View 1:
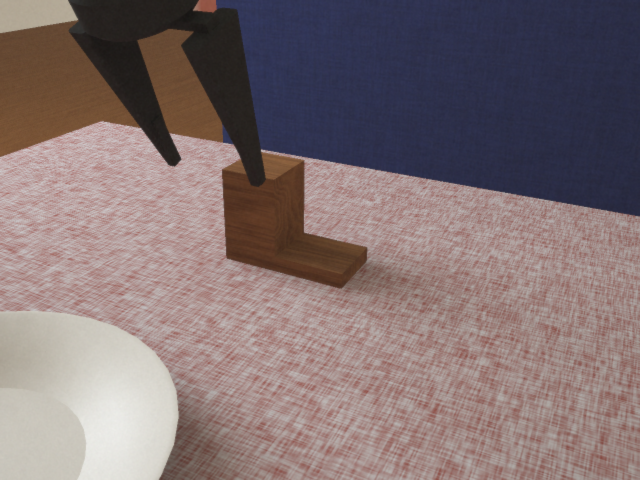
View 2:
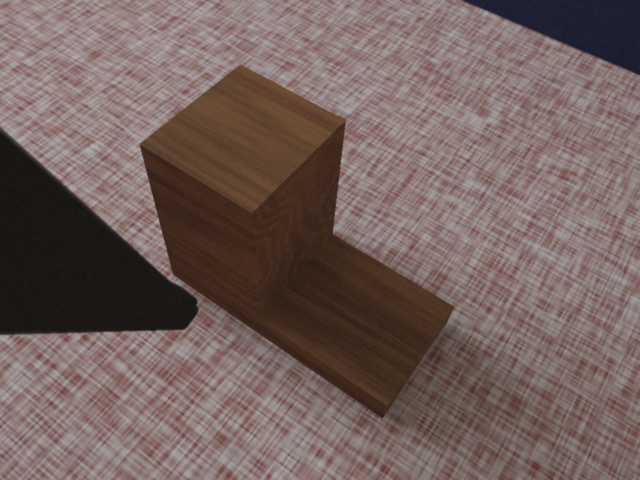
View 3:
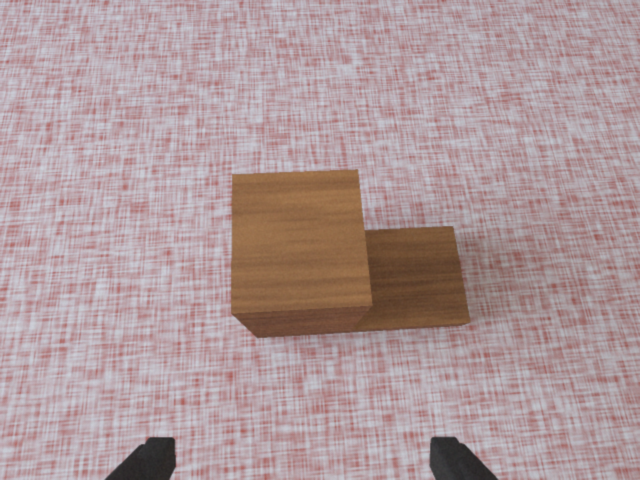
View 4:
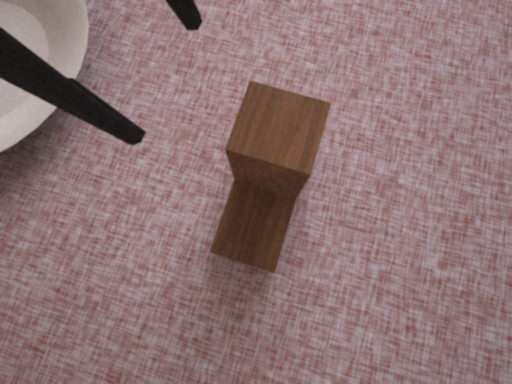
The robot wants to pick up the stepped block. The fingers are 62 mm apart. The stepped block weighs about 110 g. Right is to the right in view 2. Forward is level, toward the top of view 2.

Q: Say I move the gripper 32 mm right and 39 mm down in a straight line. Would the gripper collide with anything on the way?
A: No.
